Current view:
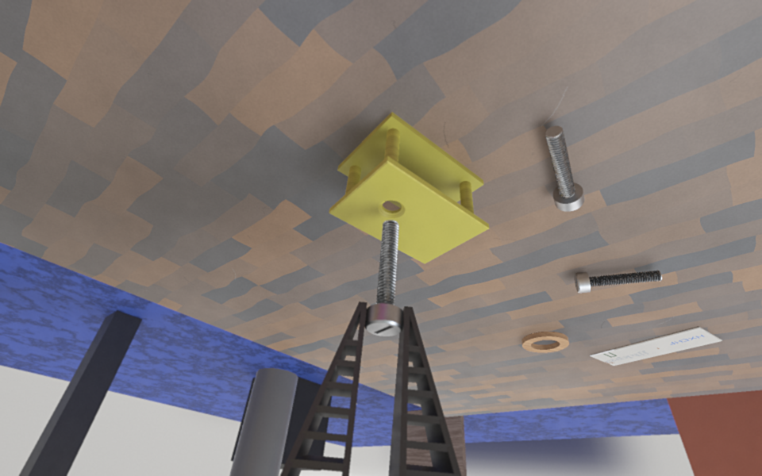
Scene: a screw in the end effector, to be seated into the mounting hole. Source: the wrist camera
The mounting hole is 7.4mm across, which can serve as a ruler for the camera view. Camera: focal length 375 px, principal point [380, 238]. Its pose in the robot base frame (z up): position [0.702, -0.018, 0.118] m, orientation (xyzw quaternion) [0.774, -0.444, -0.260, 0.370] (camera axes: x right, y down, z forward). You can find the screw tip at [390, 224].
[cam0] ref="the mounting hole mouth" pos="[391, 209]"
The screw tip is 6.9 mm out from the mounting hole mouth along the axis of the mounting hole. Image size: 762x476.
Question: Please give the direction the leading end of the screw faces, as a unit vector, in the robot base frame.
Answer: [0.00, 0.00, -1.00]
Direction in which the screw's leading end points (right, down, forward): [0.07, -0.81, 0.59]
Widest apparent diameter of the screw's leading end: 16 px
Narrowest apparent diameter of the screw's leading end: 10 px
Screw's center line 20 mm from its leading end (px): [387, 271]
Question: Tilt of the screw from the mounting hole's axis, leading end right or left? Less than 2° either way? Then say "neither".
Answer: neither
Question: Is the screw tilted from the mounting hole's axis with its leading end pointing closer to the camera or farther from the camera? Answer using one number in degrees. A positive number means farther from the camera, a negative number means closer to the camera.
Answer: 0
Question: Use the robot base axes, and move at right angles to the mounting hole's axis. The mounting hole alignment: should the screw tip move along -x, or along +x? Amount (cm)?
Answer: 0.01 cm +x
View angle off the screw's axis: 52°
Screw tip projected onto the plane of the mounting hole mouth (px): [391, 209]
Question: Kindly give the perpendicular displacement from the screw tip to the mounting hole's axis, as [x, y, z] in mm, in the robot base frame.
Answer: [0.1, 0.2, 0.0]
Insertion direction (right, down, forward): [0.07, -0.80, 0.59]
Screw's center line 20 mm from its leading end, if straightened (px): [387, 271]
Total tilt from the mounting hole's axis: 0°
